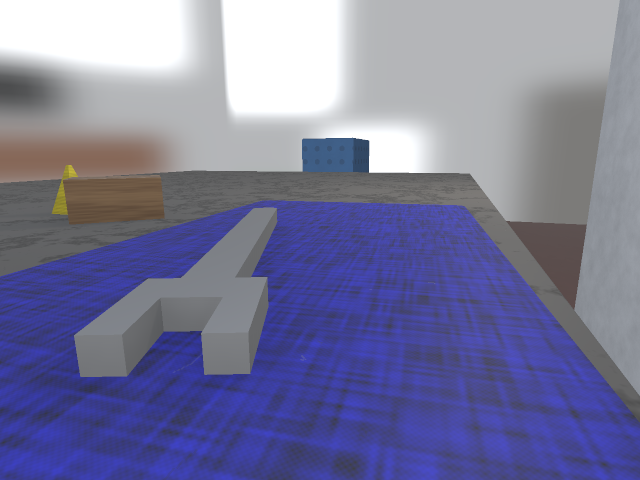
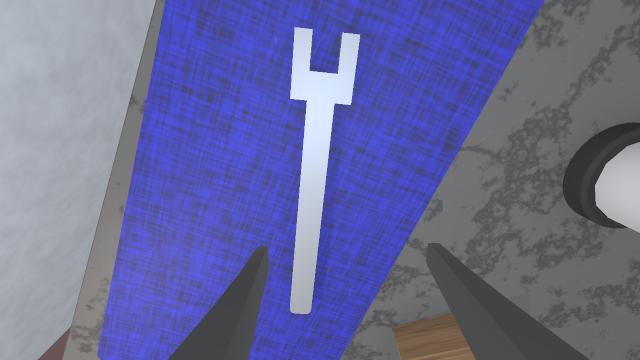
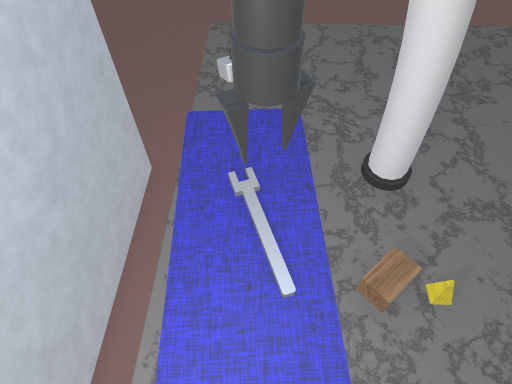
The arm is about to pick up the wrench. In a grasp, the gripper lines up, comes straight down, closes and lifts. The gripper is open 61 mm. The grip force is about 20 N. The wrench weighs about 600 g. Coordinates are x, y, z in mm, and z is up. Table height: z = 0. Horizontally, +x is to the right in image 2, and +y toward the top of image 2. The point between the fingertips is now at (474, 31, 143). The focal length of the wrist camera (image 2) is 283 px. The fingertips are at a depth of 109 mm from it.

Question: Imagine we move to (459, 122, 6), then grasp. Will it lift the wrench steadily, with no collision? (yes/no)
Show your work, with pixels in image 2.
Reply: Open fingertips: (272, 41) and (354, 39)
Their height above the table: 6 mm
Way in: a finger hits the wrench at (359, 34).
Answer: no
